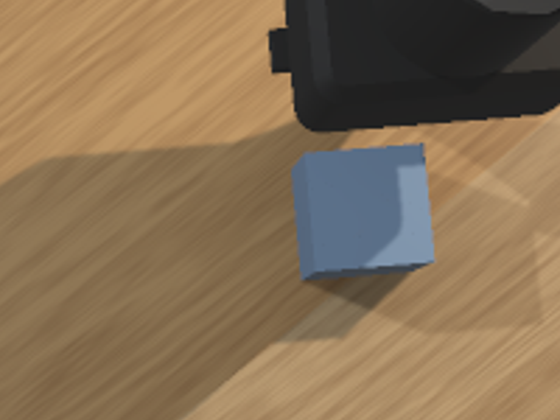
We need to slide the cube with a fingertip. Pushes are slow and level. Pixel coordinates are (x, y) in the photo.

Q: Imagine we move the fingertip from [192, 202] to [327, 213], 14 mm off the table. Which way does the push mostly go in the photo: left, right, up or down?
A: right

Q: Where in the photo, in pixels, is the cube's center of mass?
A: [360, 214]

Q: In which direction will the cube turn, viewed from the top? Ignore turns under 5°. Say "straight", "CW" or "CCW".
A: straight
